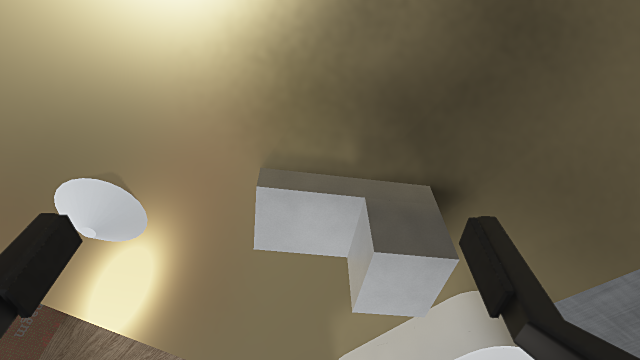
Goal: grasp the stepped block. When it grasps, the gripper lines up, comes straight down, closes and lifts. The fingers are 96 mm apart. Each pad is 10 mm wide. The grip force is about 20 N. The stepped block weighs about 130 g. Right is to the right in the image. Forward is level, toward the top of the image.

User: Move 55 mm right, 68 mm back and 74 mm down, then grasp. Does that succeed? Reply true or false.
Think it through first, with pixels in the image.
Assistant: Open fingertips: [309, 215] and [487, 217]
Their height above the table: 21 mm
Way in: clear.
The fingers overlap it by 32 mm from their tips.
Width at the pads: 40 mm
Once gripped, the pads press on it about 5° from head-on.
Weight: about 130 g
Center of mass: [365, 236], 23 mm horizontally from the middle of where it's gripped
The pads can hold that.
Answer: true

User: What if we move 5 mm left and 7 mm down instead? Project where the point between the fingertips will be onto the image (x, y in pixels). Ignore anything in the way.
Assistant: [256, 208]

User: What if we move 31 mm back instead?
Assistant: [280, 300]

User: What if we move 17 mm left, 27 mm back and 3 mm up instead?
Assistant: [218, 300]

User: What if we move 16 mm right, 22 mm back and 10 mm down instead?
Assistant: [331, 254]
